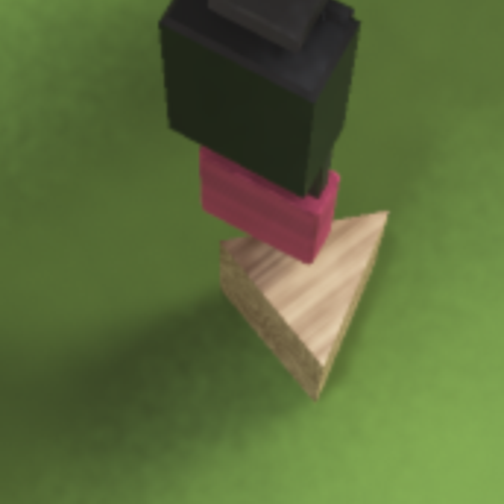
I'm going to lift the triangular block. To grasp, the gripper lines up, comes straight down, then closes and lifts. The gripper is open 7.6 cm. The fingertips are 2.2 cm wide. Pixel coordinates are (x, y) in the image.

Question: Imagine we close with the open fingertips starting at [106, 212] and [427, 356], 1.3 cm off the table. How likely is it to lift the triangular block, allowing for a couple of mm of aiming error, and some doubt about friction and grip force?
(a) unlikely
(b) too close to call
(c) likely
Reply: c
